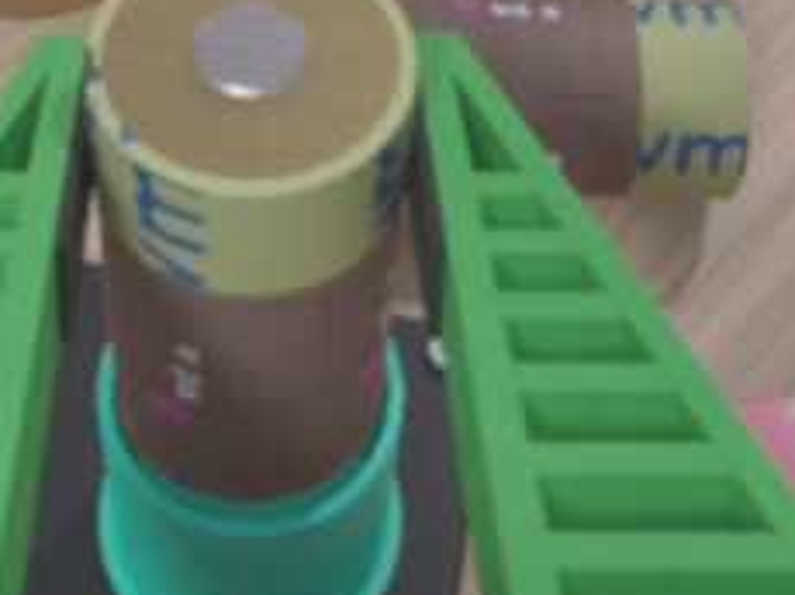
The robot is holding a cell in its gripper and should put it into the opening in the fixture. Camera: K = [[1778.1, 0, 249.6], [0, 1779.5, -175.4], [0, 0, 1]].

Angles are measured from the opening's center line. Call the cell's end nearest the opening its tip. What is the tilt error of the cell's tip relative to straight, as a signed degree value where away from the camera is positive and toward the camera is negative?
-3°
